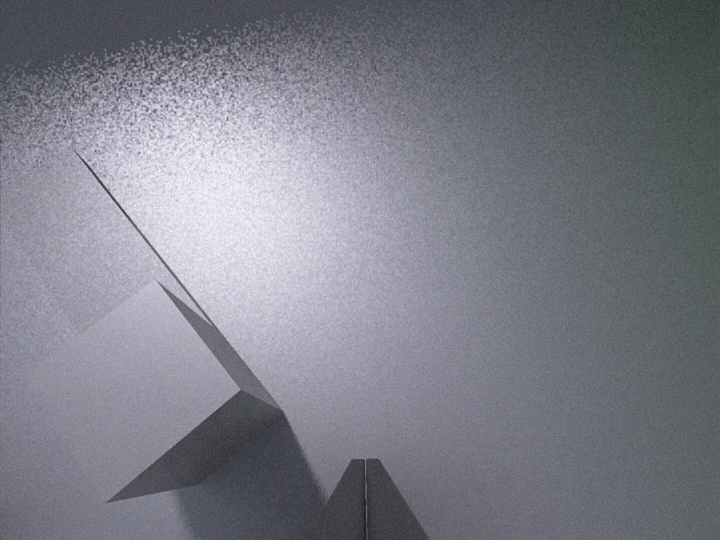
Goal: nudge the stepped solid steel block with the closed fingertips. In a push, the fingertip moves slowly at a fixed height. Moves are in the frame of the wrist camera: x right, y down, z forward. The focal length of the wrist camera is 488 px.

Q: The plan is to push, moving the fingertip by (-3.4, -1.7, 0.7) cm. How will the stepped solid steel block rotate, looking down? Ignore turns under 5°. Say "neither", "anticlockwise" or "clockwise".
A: neither
